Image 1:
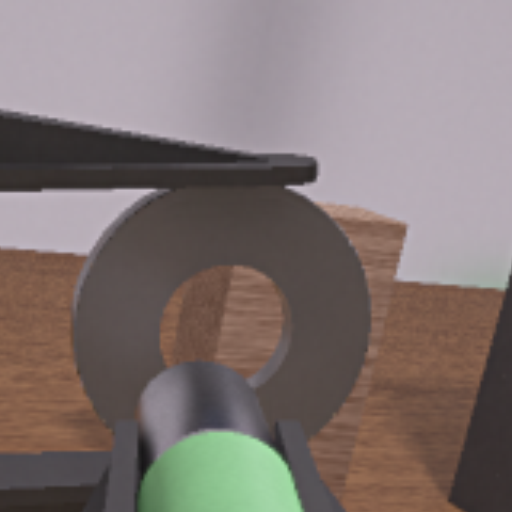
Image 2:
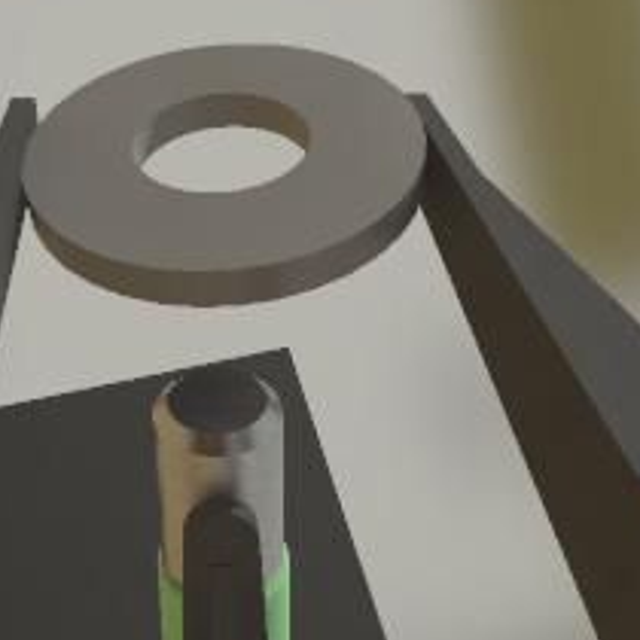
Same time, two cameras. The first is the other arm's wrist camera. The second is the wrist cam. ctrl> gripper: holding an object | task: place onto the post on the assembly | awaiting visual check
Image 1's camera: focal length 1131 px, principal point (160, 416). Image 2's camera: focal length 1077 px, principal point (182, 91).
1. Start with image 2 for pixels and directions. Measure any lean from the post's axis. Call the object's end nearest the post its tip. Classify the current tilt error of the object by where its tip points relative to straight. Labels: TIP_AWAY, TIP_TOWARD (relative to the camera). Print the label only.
TIP_AWAY
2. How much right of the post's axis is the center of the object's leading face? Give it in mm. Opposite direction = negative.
2.0
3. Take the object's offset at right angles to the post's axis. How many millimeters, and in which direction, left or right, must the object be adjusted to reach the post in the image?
2.0 mm, left
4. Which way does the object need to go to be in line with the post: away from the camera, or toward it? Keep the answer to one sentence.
It needs to go toward the camera.
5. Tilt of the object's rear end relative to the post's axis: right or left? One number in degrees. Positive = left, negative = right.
3
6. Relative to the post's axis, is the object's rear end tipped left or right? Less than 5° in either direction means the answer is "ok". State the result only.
ok
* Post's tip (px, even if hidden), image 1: (196, 414)
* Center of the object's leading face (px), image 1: (226, 332)
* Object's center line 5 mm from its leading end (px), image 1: (219, 325)
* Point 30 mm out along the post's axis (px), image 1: (181, 346)
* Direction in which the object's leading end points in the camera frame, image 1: [0.19, 0.32, -0.93]
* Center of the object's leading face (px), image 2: (224, 174)
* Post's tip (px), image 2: (217, 399)
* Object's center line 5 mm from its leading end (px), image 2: (221, 142)
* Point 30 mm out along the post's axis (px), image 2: (209, 205)
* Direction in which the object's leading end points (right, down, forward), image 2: [0.10, 0.86, 0.51]
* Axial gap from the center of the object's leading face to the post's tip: 30.3 mm
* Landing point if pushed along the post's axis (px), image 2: (230, 364)
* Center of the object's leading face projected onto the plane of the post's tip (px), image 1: (249, 398)
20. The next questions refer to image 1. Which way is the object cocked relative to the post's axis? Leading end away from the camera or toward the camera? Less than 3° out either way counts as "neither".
neither
